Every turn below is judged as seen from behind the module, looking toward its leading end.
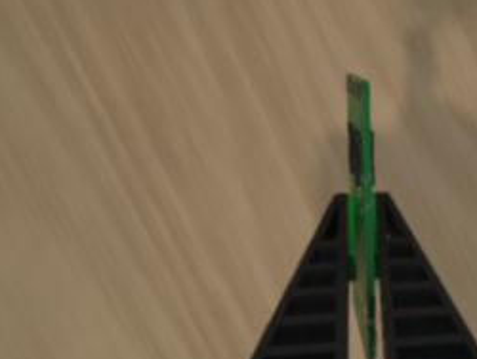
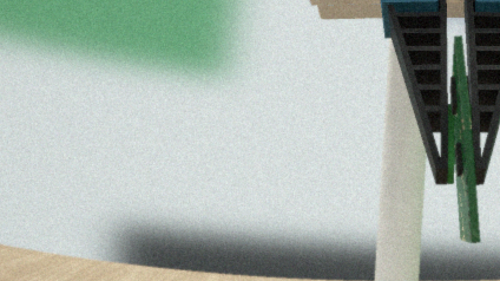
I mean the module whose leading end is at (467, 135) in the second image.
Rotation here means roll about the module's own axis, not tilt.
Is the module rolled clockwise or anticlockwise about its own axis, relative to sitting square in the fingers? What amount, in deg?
5° clockwise
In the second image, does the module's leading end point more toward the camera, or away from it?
Toward
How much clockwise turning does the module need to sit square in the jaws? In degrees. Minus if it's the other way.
-5
